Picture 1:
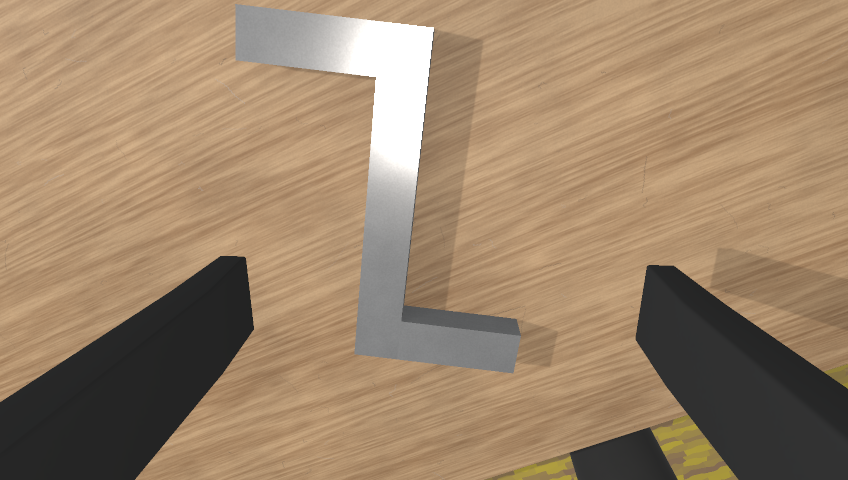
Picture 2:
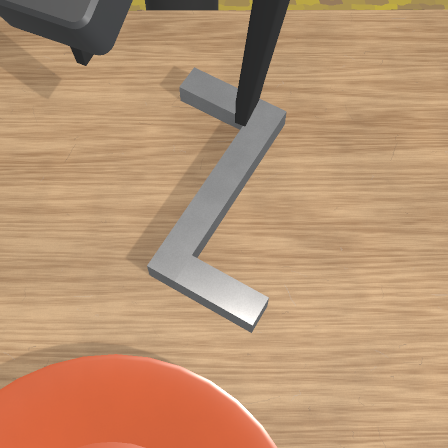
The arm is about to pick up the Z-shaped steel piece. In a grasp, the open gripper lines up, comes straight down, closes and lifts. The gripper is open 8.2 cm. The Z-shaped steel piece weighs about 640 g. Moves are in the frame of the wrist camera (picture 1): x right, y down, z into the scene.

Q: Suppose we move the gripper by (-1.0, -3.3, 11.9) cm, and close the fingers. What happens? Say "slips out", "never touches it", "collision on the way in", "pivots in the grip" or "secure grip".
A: secure grip

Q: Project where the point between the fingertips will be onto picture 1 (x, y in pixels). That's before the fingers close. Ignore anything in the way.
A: (410, 193)

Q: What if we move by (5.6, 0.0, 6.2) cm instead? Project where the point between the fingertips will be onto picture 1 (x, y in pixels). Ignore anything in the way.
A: (605, 277)
